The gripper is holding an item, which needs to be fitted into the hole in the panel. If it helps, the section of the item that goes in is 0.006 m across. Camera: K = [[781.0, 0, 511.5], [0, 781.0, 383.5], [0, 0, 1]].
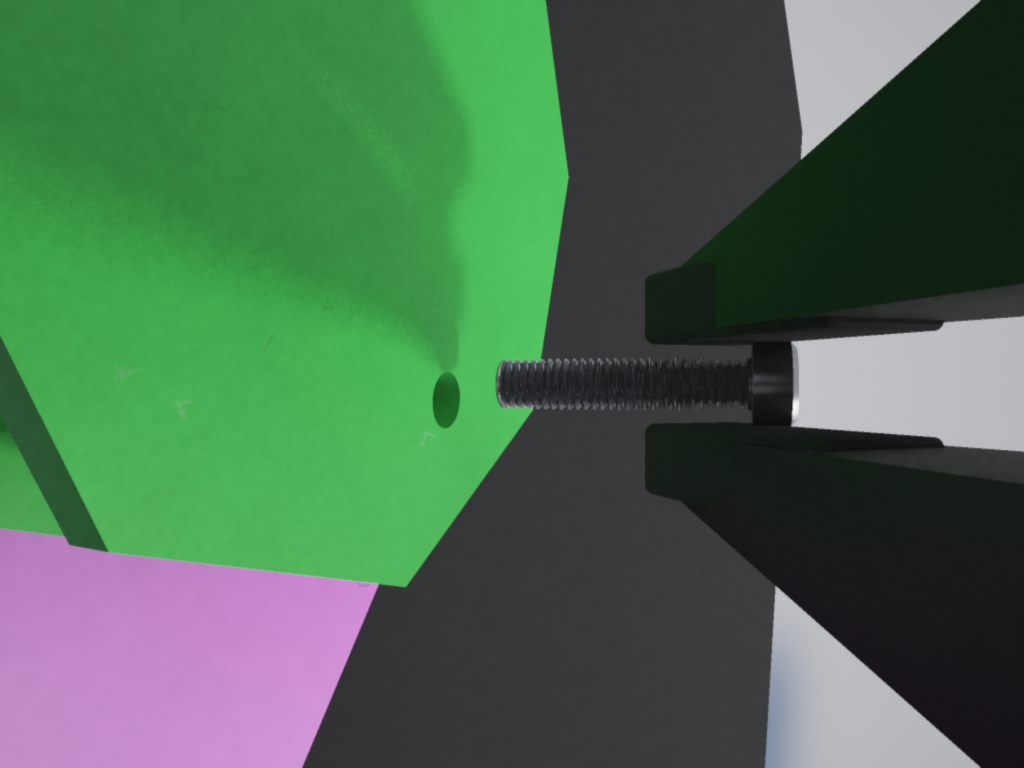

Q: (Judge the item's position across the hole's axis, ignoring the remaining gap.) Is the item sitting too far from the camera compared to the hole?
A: Yes

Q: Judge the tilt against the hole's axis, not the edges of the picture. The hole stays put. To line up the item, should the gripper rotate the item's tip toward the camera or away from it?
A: Rotate the tip 9° away from the camera.

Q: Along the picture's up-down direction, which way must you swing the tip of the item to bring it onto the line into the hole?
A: Upward

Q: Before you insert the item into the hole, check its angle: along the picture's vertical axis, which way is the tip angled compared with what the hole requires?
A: Down

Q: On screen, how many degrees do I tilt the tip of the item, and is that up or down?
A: 3°, up

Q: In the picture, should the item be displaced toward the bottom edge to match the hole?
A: Yes

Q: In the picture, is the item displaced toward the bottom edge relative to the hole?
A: No

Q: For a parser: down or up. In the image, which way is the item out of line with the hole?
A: up
